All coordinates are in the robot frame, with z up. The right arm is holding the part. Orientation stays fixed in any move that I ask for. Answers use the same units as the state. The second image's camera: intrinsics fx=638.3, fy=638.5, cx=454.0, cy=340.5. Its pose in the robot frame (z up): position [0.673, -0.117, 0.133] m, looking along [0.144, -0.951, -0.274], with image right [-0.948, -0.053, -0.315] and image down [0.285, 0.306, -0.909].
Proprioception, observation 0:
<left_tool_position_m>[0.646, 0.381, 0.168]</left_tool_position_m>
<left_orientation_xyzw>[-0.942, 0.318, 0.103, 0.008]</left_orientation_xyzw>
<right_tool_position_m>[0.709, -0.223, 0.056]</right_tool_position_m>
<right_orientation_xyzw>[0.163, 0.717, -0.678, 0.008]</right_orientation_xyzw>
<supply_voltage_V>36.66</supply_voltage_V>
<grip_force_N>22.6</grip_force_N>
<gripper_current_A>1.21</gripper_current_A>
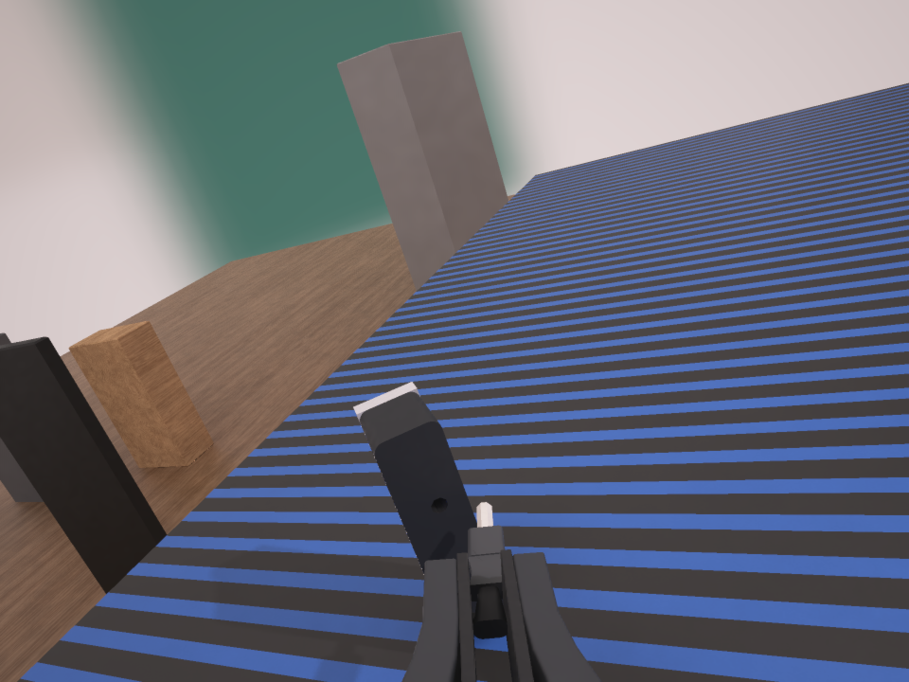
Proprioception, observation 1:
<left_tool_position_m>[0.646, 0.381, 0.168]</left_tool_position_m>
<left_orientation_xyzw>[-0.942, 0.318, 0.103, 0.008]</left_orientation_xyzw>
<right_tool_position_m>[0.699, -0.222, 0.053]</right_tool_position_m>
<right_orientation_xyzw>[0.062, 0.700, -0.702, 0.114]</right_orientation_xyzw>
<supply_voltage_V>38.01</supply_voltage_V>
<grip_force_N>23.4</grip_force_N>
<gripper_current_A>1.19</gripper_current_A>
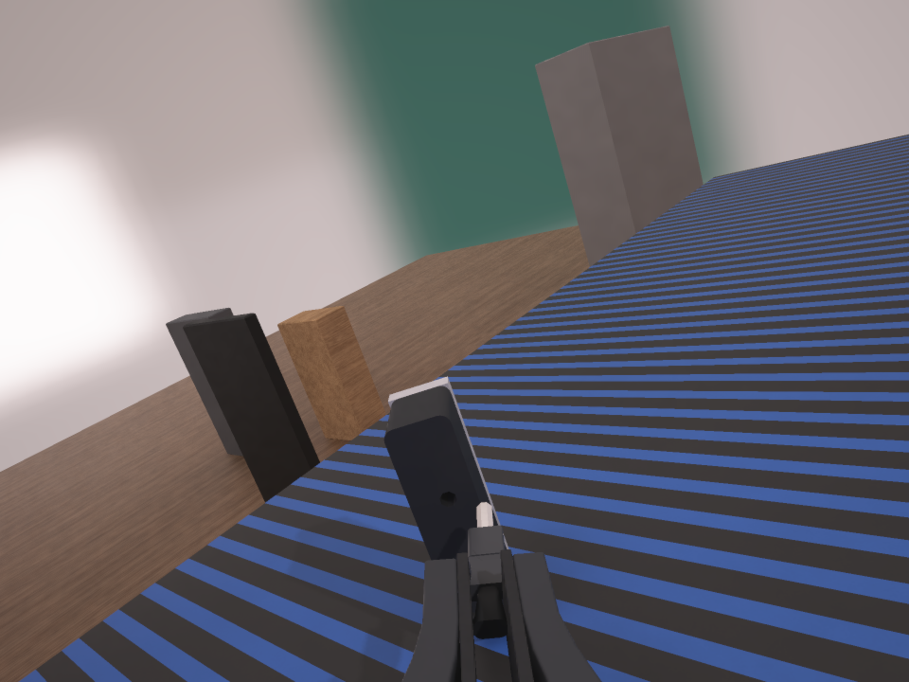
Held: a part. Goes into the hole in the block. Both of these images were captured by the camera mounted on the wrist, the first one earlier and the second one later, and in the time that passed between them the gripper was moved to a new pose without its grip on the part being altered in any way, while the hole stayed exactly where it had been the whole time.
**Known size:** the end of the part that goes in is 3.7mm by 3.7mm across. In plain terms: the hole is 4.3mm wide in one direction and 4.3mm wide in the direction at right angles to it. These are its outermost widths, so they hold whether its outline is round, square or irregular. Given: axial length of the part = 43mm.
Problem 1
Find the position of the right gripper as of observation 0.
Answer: [0.709, -0.223, 0.056]

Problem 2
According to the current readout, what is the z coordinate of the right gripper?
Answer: 0.053 m
